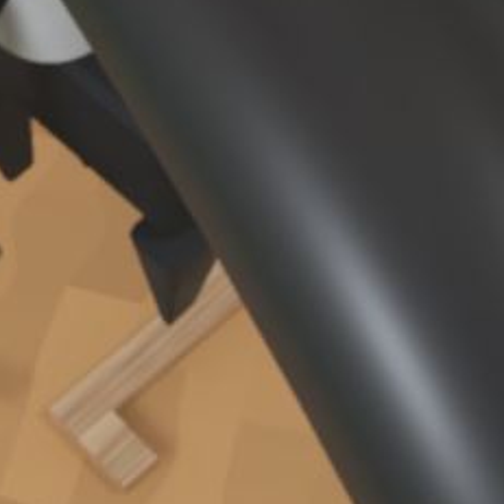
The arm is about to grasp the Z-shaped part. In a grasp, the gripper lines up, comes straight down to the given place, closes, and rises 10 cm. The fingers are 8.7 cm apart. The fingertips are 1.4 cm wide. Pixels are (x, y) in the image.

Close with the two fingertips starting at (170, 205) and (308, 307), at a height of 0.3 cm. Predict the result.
It slips out as the fingers close.
